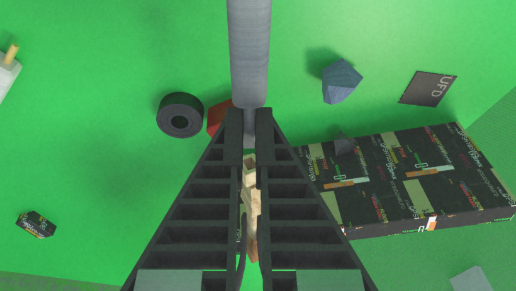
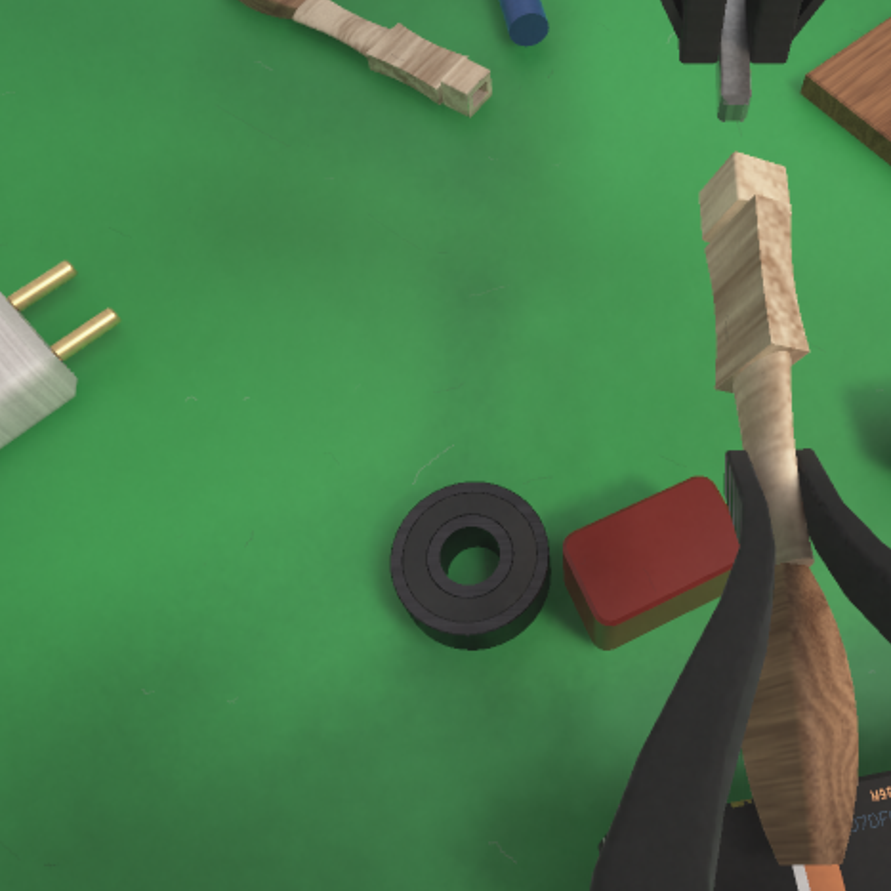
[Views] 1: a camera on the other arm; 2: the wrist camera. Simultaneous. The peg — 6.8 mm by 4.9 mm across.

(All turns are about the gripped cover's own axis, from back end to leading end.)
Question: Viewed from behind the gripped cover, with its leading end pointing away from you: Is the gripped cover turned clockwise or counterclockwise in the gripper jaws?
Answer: clockwise

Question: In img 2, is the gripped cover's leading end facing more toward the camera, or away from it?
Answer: away

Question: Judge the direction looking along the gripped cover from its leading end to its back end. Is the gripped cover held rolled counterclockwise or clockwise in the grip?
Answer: counterclockwise

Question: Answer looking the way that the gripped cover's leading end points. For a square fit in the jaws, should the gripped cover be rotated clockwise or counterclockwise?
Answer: counterclockwise

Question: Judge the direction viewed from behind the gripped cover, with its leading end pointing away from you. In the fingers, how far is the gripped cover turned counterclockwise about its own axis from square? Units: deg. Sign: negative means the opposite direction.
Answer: -25
